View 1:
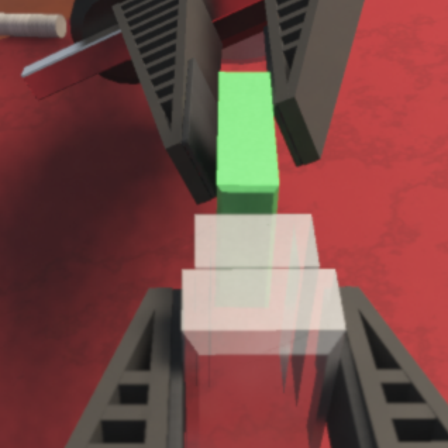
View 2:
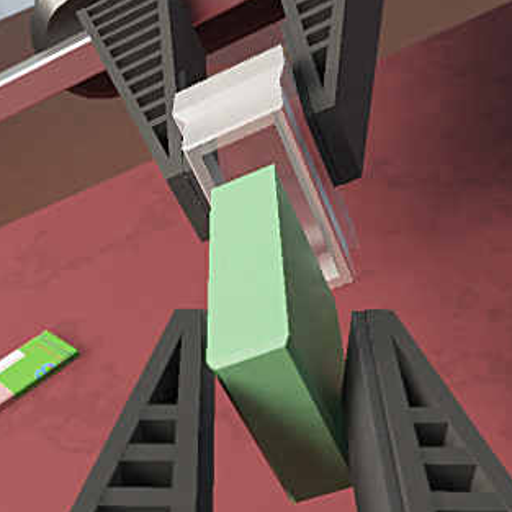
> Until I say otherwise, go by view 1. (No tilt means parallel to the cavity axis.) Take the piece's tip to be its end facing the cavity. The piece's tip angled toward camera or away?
toward
